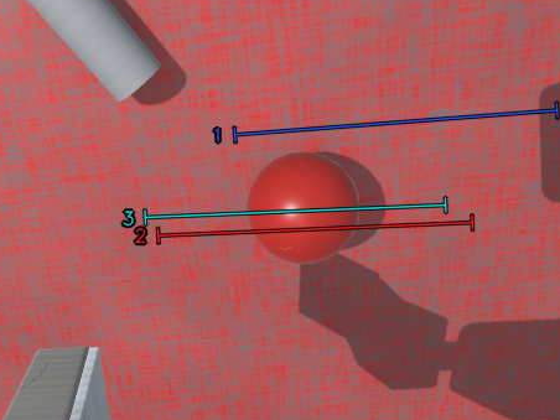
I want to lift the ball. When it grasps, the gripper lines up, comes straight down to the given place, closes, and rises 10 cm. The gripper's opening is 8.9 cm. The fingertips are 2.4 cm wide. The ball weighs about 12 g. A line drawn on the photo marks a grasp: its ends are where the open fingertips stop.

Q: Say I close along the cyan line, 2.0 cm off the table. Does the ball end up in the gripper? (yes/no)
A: yes
